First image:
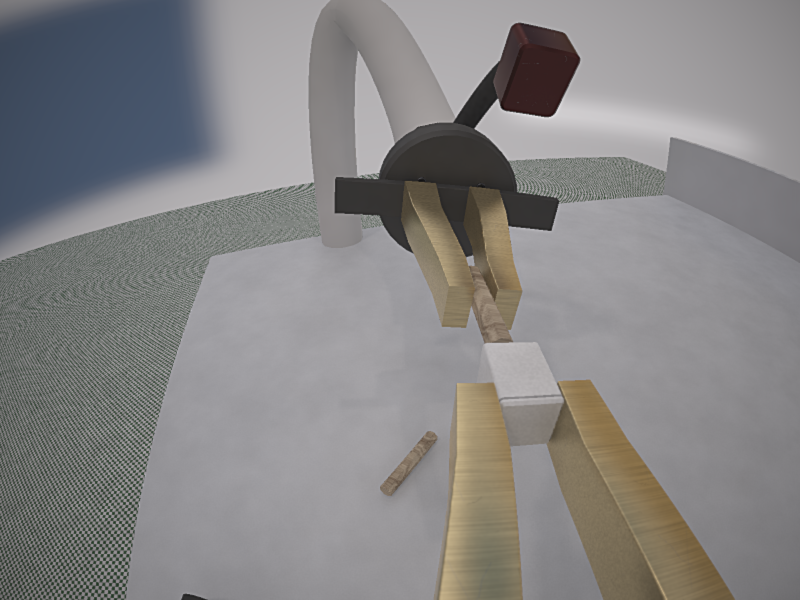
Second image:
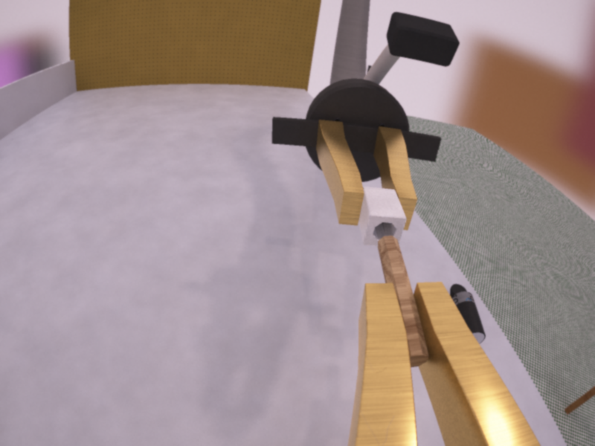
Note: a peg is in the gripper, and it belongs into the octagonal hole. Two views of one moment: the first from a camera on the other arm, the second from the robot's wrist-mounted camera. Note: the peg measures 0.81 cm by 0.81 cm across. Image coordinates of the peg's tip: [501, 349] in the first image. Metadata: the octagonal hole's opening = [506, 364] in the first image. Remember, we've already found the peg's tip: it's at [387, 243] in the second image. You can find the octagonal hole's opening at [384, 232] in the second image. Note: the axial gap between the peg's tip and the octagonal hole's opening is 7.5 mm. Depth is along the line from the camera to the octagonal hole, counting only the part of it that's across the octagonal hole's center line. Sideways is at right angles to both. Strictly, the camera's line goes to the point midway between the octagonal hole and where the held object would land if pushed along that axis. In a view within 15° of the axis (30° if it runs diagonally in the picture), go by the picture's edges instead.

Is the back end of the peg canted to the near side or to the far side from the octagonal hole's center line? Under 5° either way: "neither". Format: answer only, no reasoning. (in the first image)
neither
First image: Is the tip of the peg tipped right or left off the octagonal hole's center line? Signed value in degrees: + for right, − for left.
1
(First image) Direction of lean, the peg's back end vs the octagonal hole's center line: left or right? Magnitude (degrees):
1° left
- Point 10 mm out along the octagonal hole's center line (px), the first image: [499, 344]
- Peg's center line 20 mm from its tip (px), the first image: [487, 315]
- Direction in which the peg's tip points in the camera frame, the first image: [0.03, 0.48, -0.88]
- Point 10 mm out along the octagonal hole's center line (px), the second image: [388, 247]
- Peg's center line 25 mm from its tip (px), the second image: [399, 290]
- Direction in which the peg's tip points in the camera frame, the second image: [0.04, -0.61, 0.79]
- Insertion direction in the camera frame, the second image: [0.05, -0.59, 0.81]
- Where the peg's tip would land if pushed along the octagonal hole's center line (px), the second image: [384, 231]
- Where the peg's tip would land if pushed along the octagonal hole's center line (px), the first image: [507, 364]
